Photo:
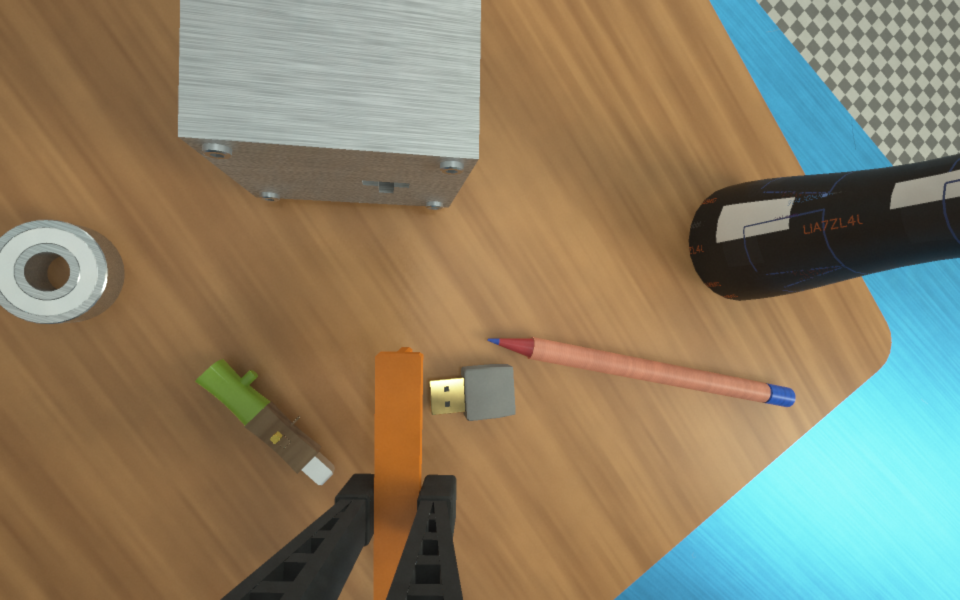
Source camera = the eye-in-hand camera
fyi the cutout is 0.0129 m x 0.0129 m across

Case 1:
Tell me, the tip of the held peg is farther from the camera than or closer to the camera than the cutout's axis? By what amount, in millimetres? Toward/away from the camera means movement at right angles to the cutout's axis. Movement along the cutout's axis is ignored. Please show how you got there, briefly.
Leading end at (402, 350), cutout at (386, 187)
Gap along the axis ≈ 46.3 mm
Pushed straight in, it lands at (404, 183)
Its miss has a component of 5.4 px closer to the camera
Scale that way ≈ 0.88 px/mm
Offset = 5.4 / 0.88 = 6.1 mm
Answer: closer, 6.1 mm
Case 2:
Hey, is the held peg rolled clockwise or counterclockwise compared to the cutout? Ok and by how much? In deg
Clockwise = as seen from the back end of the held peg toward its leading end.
counterclockwise, 12 deg
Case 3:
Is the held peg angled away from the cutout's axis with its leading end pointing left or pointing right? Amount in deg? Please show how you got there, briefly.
Leading end at (402, 350)
50 mm back along its center line: (400, 524)
If it were straight, that would be at (399, 530)
The difference has a component of 0.7 px right
At about 3.63 px/mm, that's 0.7 / 3.63 = 0.2 mm
Its back end leans asin(0.2 / 50) = 0° that way
Answer: 0 deg
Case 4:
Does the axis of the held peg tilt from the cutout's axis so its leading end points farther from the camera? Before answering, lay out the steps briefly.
If it were straight, the held peg would be seen about 96° from end-on
It's seen about 100° from end-on
Its back end leans 100 - 96 = 4° farther from the camera, so its leading end points closer to the camera
Answer: no
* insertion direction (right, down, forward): [0.01, -1.00, 0.01]
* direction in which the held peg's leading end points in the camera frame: [0.02, -1.00, -0.06]
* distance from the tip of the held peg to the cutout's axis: 8.0 mm
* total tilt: 4 deg
